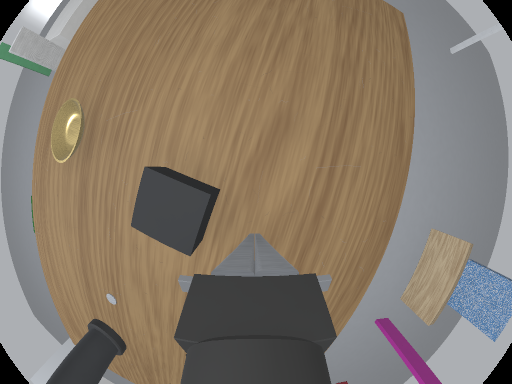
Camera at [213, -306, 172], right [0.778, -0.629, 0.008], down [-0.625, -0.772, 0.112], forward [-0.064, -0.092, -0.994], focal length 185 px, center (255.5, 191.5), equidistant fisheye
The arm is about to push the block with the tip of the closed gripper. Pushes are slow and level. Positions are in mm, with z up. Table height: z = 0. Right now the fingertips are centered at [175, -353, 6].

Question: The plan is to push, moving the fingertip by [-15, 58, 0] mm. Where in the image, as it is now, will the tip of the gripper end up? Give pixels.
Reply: [203, 198]

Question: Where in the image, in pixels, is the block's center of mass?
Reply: [175, 207]

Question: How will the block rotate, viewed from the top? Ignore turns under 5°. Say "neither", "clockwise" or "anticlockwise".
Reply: anticlockwise
